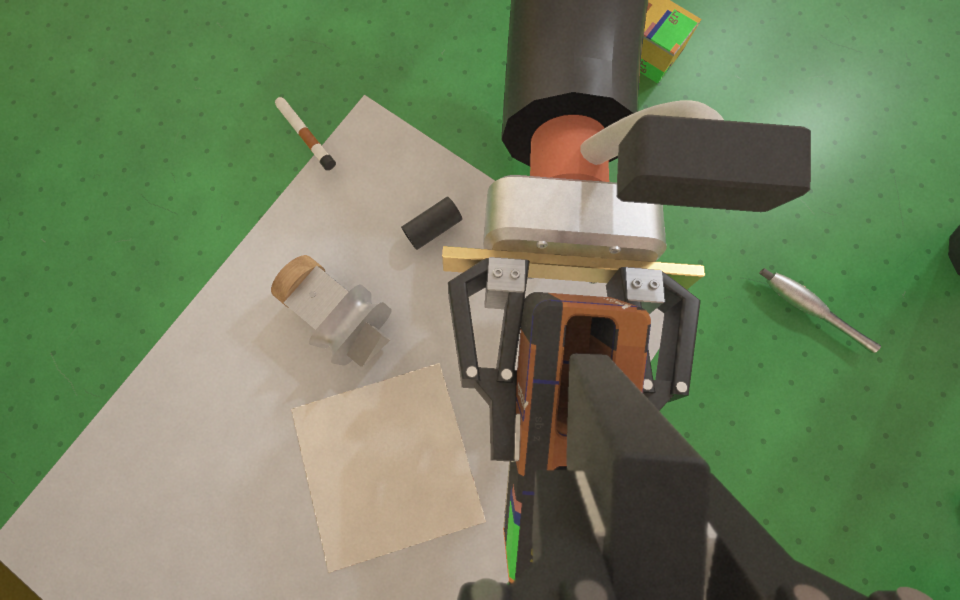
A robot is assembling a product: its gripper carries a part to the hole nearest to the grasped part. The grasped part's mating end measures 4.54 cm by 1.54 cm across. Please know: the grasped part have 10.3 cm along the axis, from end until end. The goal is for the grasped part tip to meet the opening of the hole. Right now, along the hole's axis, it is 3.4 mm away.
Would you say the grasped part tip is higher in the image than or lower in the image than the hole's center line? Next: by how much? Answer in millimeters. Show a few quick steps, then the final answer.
Tip at x=587, y=411, hole at x=586, y=378
Gap along the axis ≈ 3.4 mm
Pushed straight in, it lands at x=585, y=408
Its miss has a component of 30.0 px down in the image
Scale that way ≈ 2.45 px/mm
Offset = 30.0 / 2.45 = 12.2 mm
Answer: Lower, 12.2 mm
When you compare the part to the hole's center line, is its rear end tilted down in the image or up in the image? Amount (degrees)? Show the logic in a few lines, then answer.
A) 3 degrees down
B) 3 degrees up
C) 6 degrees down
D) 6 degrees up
Tip at x=587, y=411
50 mm back along its center line: x=607, y=462
If it were straight, that would be at x=632, y=473
The difference has a component of 9.7 px up in the image
At about 3.38 px/mm, that's 9.7 / 3.38 = 2.9 mm
Its rear end leans asin(2.9 / 50) = 3° that way, so its tip points down in the image
Answer: B
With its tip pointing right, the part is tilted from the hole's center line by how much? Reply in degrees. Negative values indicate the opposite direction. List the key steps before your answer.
Tip at x=587, y=411
50 mm back along its center line: x=607, y=462
If it were straight, that would be at x=632, y=473
The difference has a component of 24.3 px left
At about 3.55 px/mm, that's 24.3 / 3.55 = 6.8 mm
Its rear end leans asin(6.8 / 50) = 8° that way, so its tip points right
Answer: +8
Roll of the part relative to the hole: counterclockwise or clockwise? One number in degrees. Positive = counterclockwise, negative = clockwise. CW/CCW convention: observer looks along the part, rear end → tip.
+3
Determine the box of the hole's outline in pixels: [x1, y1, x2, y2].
[555, 314, 618, 440]
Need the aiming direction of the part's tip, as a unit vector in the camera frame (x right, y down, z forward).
[0.14, -0.06, 0.99]
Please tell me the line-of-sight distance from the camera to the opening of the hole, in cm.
18.8 cm
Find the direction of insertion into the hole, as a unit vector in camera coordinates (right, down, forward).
[0.00, -0.11, 0.99]
